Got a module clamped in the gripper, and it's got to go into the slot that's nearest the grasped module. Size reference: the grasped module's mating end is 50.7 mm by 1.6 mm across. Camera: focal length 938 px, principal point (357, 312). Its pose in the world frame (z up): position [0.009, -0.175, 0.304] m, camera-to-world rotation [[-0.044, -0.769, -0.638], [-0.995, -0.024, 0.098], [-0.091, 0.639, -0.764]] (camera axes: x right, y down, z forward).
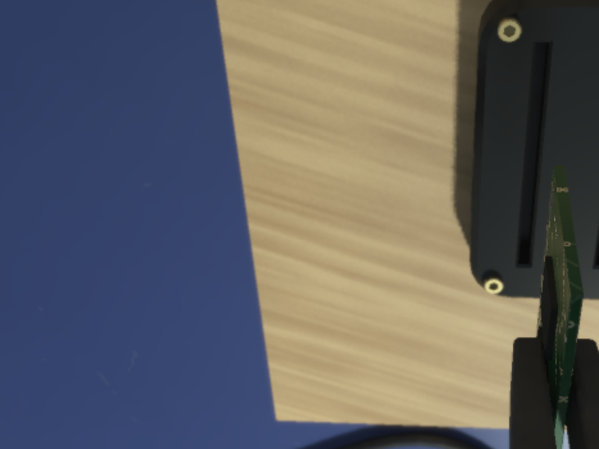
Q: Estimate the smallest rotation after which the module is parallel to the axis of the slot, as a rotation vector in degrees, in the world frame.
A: [0, 0, 0]

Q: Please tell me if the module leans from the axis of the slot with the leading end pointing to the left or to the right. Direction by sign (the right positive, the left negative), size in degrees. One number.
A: 0

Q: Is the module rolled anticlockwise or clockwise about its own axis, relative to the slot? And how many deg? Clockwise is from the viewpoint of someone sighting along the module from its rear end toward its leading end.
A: 0°

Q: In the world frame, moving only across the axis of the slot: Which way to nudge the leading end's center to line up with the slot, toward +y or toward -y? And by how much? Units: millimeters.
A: 0 mm

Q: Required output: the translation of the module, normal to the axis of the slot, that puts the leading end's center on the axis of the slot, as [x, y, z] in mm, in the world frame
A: [0.1, -0.1, 0.0]

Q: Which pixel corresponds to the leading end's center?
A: (544, 295)

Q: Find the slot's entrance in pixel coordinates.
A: (532, 164)

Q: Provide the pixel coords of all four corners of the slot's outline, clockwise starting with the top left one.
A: (536, 43), (549, 43), (529, 265), (518, 265)

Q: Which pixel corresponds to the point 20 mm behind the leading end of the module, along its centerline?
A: (552, 377)

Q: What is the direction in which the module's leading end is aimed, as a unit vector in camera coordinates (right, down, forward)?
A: [0.09, -0.64, 0.76]

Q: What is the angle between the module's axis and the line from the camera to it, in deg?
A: 39

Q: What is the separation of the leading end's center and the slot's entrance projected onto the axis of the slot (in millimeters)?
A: 43

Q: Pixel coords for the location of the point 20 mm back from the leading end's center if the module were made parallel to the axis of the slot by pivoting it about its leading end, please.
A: (552, 377)

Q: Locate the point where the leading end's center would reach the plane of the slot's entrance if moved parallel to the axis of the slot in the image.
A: (531, 164)

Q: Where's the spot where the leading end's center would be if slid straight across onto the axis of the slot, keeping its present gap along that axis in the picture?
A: (545, 295)

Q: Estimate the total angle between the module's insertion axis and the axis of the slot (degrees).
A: 0
